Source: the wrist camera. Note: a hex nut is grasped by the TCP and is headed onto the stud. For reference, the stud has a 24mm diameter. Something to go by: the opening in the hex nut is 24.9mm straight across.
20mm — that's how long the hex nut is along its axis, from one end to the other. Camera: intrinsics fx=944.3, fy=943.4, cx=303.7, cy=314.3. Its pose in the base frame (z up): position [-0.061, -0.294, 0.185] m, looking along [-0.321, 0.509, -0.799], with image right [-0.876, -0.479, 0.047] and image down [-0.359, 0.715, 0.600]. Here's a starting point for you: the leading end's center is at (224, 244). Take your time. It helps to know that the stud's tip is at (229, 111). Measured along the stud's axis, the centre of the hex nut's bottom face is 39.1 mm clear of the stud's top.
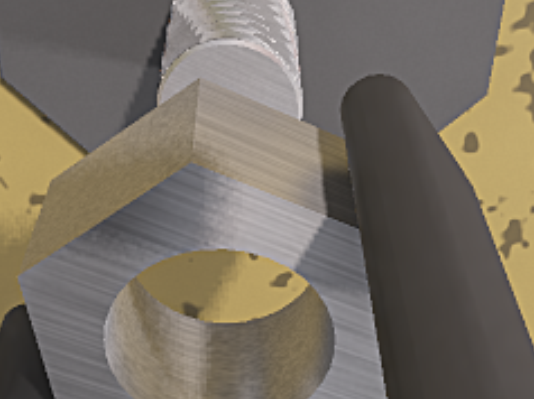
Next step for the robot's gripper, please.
It's lined up and straight, so guide it straight on.
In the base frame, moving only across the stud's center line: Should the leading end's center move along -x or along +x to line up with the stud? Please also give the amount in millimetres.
0 mm
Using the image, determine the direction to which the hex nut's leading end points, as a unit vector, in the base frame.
[0.00, 0.00, -1.00]
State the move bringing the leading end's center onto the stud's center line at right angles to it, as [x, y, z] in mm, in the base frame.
[0.0, 0.0, 0.0]
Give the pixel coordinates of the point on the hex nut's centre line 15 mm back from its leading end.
(221, 316)
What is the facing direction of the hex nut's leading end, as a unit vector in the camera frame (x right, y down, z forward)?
[-0.05, -0.60, 0.80]
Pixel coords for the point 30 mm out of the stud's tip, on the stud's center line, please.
(226, 207)
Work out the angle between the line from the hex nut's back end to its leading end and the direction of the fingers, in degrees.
0.9
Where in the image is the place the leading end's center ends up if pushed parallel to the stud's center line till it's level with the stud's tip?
(229, 110)
